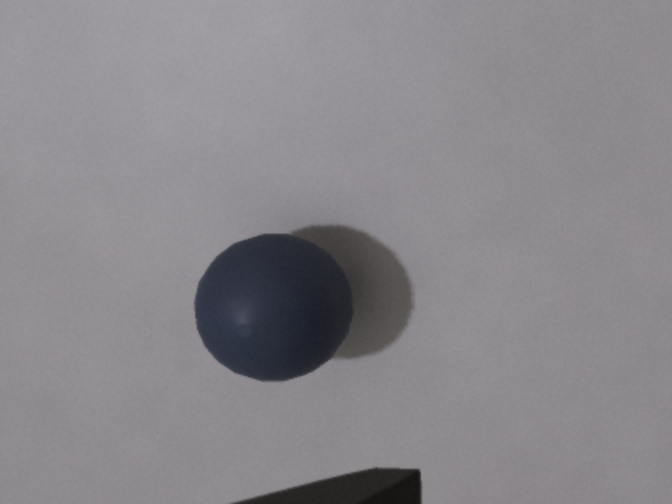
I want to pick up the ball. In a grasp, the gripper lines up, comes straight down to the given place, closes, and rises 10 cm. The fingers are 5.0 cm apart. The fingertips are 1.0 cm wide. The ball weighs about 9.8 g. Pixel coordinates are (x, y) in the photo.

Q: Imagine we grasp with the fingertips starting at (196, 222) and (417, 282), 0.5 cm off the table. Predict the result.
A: It's held firmly, and lifts cleanly.
